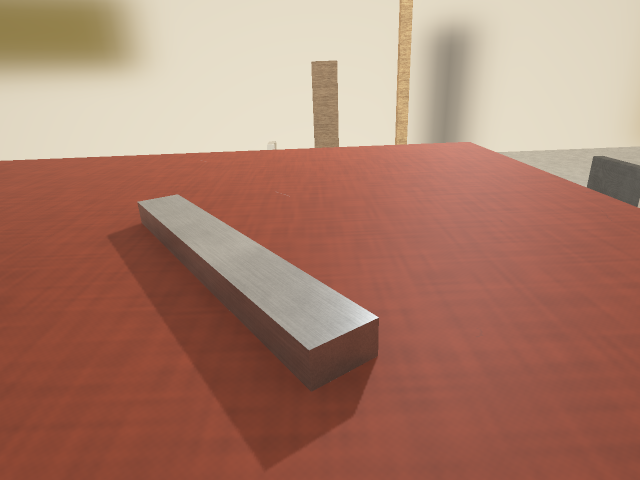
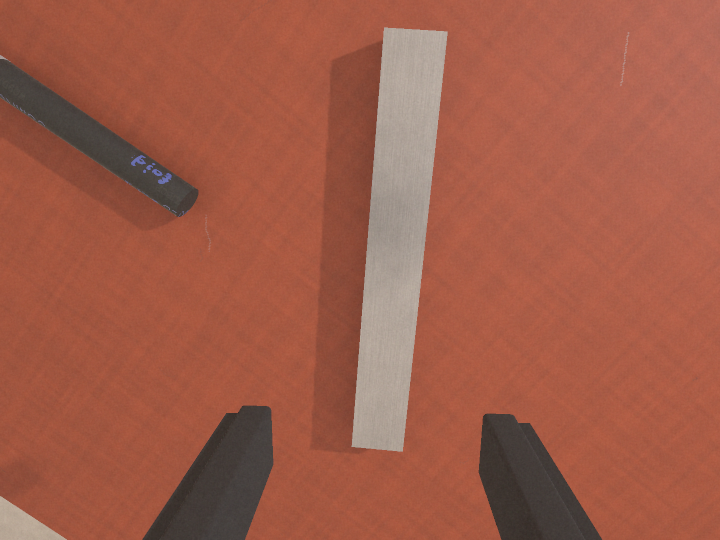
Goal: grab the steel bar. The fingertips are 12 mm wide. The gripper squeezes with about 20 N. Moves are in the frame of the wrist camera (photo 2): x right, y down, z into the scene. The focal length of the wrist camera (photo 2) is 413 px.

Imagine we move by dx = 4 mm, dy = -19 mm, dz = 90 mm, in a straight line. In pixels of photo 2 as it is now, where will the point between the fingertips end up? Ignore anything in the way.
(377, 312)

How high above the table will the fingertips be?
27 mm

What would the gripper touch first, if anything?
Nothing

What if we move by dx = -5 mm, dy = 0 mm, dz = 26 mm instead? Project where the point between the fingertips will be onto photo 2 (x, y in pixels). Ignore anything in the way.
(353, 403)

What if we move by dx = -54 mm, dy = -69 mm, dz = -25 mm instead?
(42, 77)
